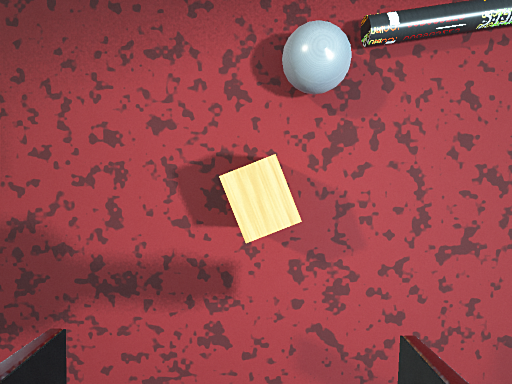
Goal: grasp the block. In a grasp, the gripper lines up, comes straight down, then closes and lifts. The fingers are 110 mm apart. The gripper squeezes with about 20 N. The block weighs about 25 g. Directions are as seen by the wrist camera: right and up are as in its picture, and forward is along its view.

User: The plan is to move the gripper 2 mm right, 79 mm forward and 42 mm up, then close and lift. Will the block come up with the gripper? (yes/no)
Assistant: yes

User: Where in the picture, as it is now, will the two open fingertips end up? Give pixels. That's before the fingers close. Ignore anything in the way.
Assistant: [150, 214] and [341, 218]
